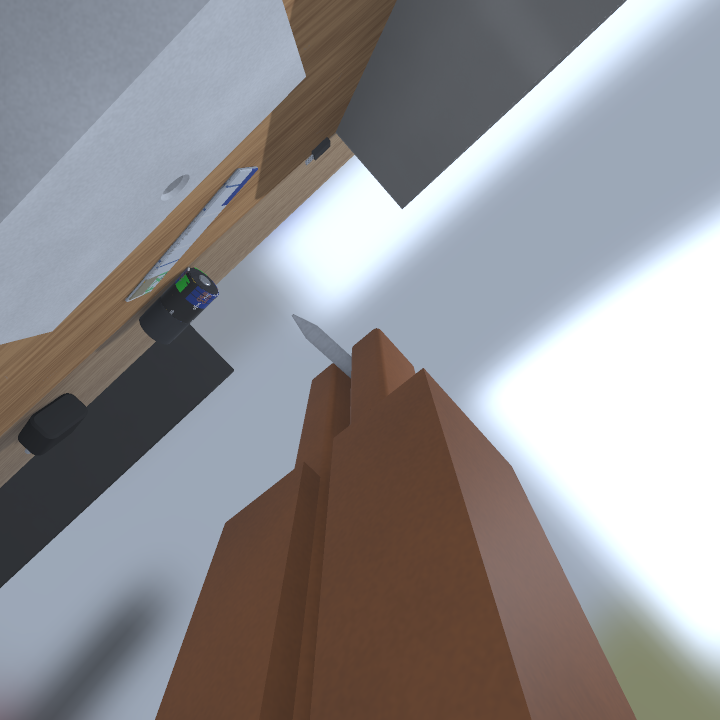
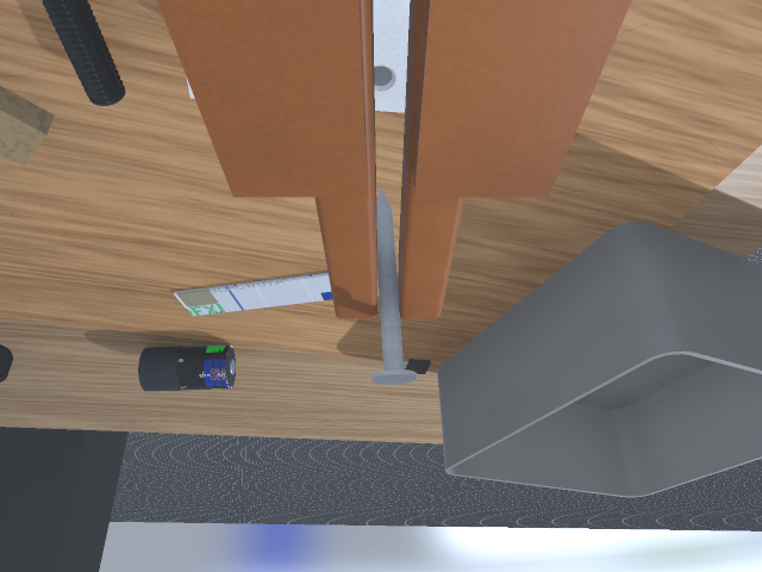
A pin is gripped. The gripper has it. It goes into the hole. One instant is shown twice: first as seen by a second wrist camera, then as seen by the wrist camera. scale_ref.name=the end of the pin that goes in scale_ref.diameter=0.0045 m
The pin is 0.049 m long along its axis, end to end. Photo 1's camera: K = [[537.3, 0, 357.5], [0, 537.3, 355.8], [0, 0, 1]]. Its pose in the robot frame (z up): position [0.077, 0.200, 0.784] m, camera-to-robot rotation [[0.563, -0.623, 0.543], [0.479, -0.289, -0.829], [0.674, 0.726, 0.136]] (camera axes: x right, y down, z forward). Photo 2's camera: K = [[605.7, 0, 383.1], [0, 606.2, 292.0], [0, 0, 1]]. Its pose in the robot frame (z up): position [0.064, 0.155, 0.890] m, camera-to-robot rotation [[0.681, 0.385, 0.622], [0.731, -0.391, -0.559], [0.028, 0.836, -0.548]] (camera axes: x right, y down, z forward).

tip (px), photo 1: (292, 314)
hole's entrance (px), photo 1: (175, 187)
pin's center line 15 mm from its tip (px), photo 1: (333, 352)
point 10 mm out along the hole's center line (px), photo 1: (204, 218)
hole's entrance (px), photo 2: (380, 78)
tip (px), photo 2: (381, 189)
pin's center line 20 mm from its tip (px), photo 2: (386, 260)
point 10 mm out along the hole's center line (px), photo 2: (381, 101)
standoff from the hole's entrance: 42 mm
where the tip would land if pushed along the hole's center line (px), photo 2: (378, 81)
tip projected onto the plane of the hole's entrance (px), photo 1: (175, 189)
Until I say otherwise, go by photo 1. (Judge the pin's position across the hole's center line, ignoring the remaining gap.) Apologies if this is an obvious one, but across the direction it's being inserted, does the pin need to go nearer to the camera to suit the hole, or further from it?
nearer
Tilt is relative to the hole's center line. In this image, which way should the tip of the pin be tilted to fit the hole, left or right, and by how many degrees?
Right, 4.9 degrees
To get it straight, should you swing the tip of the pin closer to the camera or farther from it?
farther
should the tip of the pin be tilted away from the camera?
yes
